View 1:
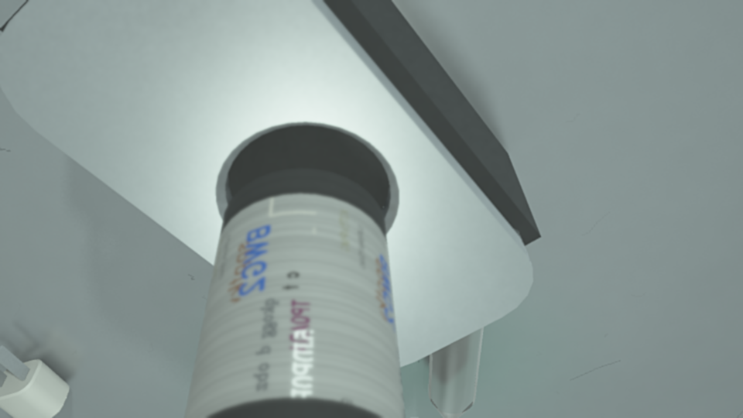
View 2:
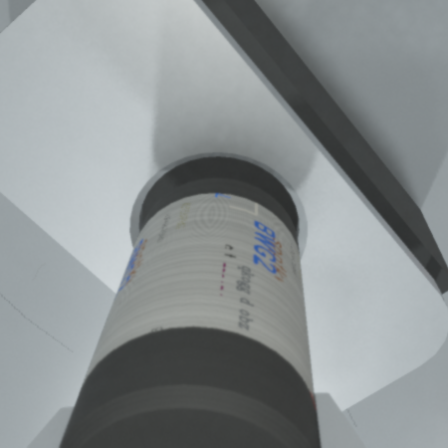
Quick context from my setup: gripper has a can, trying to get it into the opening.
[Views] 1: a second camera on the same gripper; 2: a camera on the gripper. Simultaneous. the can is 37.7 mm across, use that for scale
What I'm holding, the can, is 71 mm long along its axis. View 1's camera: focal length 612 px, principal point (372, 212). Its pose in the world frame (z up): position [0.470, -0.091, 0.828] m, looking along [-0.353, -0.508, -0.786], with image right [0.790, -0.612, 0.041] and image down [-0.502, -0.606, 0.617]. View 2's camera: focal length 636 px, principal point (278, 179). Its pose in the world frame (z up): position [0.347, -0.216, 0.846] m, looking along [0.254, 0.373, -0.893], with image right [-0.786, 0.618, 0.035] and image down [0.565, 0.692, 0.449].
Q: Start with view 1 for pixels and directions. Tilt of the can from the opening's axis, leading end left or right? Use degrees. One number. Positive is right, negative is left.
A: -1
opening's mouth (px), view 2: (219, 233)
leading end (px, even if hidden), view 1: (305, 226)
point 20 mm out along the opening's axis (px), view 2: (214, 280)
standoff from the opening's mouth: 8 mm
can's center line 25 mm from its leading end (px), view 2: (211, 307)
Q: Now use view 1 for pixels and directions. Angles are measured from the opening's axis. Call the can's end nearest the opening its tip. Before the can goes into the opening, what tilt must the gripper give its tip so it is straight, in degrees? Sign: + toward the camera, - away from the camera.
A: -3°
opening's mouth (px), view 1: (308, 201)
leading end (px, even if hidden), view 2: (219, 246)
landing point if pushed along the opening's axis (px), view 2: (221, 229)
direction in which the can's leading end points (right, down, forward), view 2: [-0.02, -0.40, 0.92]
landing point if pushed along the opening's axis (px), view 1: (306, 205)
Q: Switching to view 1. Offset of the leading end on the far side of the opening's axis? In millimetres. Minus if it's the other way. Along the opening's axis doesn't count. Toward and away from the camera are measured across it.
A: 1
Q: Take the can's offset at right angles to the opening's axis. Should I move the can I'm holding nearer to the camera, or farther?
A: I should move it nearer.
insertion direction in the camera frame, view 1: [-0.04, -0.62, 0.79]
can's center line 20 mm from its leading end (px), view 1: (302, 291)
